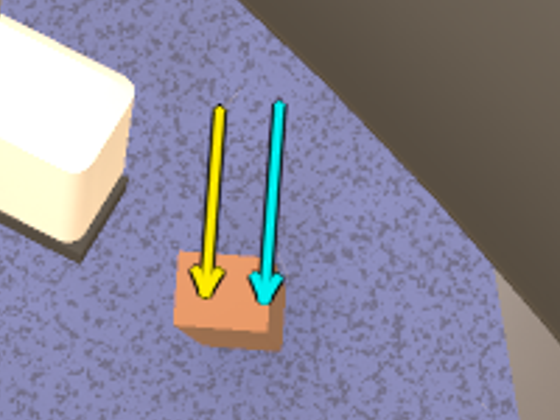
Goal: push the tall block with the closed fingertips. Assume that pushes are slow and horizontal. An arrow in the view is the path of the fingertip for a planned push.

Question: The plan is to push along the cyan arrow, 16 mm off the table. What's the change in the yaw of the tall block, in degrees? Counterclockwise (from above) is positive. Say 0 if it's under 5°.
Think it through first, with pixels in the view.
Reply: The push goes from [279, 105] to [264, 299].
In the view, it goes mostly down.
The center of mass is at [234, 305]. Projected to the push's height, it's at [241, 313].
The push's line passes right of the center of mass.
Pushing down, right of the center of mass, turns it clockwise.
Answer: -22
